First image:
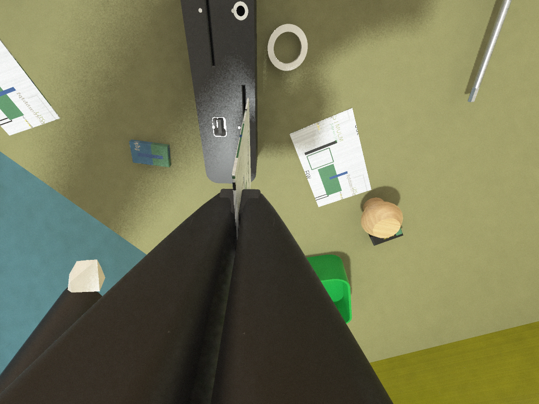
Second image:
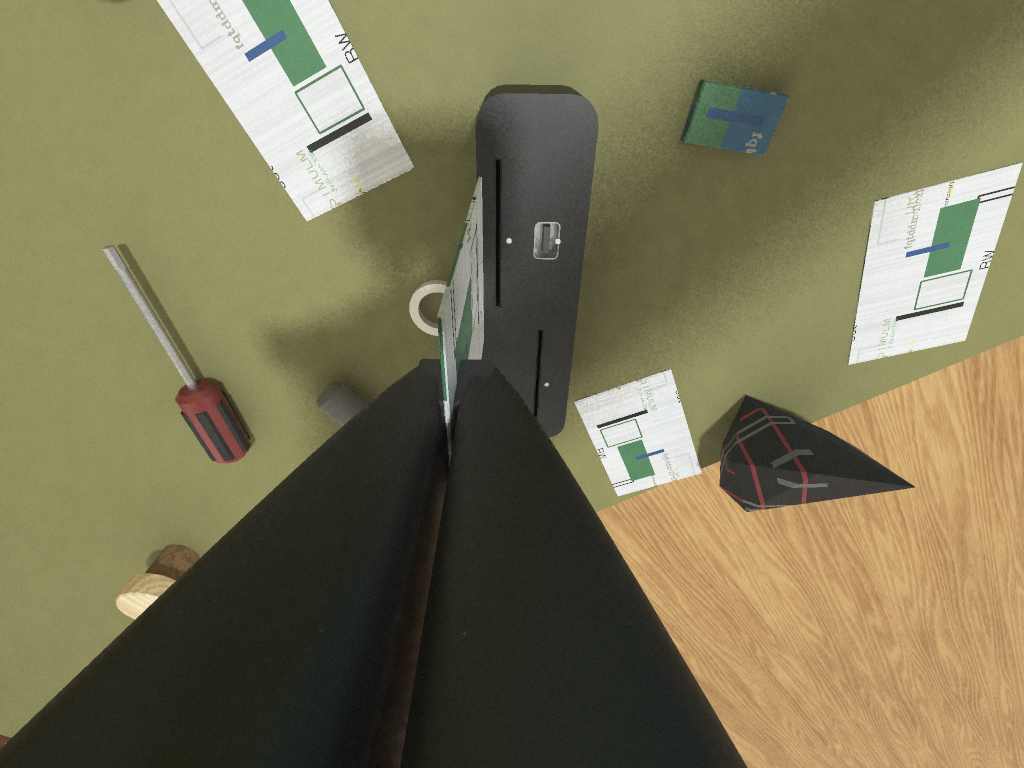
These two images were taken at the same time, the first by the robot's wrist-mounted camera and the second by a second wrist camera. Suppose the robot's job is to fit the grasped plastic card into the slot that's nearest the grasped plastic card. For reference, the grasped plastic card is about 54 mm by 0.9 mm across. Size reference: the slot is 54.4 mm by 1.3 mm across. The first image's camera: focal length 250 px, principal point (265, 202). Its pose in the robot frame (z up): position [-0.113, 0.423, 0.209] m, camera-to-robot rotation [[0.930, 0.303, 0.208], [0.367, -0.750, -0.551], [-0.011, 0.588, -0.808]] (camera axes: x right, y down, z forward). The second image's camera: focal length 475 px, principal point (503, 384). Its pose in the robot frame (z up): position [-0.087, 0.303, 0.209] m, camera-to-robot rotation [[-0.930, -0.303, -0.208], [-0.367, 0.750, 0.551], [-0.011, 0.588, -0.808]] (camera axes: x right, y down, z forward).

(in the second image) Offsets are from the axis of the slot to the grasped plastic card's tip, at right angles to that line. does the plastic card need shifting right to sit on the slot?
yes
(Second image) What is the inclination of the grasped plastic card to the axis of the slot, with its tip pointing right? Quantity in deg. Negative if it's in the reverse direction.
1
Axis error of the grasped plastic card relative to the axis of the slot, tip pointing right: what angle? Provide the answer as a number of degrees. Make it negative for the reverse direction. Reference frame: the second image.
1
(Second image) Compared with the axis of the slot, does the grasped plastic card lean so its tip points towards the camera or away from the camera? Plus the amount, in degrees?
0°
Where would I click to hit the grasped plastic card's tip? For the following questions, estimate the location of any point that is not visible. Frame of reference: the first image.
(249, 143)
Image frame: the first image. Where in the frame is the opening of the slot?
(245, 127)
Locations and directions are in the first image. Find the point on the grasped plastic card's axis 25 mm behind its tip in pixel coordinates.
(247, 162)
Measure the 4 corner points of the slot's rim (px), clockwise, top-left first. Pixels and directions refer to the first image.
(242, 87), (244, 87), (247, 161), (245, 161)
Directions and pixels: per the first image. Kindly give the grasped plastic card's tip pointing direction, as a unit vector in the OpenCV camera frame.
[-0.01, -0.59, 0.81]
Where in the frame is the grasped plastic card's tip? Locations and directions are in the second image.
(481, 265)
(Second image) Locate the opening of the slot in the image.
(497, 240)
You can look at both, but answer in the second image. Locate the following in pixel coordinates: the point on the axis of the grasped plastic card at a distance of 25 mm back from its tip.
(475, 299)
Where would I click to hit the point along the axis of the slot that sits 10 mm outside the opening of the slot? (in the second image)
(497, 250)
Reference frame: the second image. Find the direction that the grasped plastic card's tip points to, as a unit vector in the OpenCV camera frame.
[0.03, -0.59, 0.81]
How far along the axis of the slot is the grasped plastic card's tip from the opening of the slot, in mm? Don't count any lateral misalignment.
26.3 mm
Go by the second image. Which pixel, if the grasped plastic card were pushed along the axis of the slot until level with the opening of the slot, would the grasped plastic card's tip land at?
(485, 237)
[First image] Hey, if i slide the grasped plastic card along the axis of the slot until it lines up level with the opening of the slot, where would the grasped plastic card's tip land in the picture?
(251, 128)
